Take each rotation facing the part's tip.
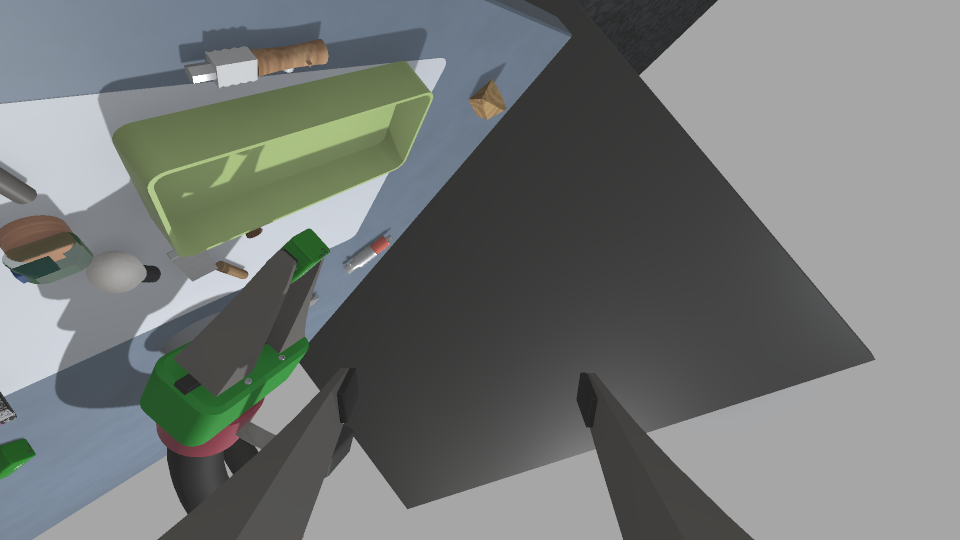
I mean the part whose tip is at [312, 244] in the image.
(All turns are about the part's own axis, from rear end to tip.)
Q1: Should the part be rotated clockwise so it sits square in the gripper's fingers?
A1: Yes
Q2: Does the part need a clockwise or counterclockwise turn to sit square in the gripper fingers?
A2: Clockwise
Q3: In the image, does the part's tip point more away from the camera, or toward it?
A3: Toward
